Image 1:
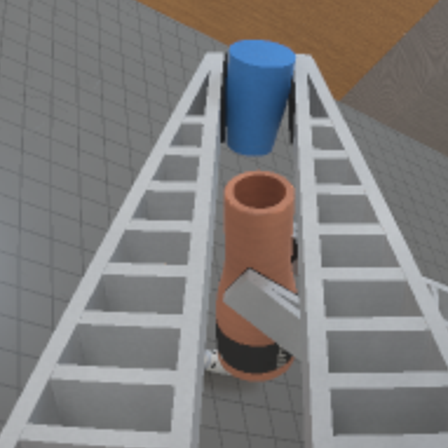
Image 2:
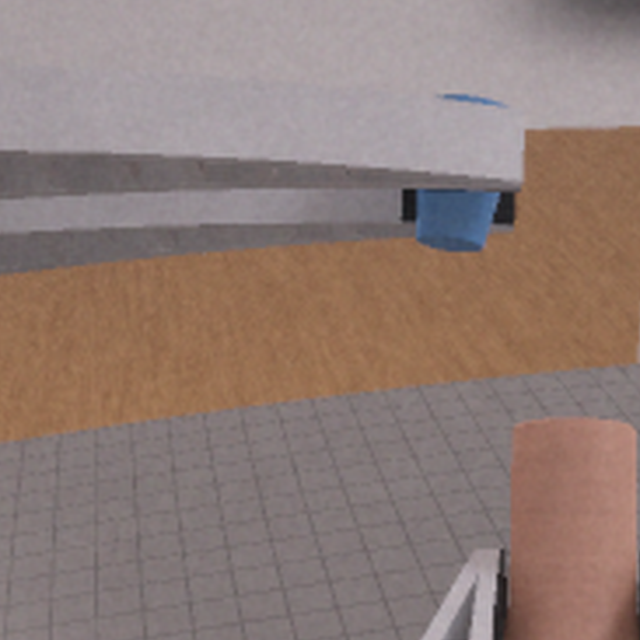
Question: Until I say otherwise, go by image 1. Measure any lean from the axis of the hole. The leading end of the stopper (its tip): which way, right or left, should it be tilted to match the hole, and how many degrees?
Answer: Right, 6°
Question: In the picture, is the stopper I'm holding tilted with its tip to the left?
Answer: Yes
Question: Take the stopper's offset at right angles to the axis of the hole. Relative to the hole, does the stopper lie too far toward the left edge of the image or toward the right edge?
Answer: It lies too far toward the left edge.
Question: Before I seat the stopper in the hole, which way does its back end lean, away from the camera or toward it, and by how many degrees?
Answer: Away from the camera, by 6 degrees.
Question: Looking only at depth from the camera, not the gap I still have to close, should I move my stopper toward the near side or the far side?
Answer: Toward the far side.
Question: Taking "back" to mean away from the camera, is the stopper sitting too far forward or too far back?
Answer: too far forward
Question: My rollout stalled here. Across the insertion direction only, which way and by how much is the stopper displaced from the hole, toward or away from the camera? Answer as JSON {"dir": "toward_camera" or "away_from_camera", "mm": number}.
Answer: {"dir": "toward_camera", "mm": 19.9}
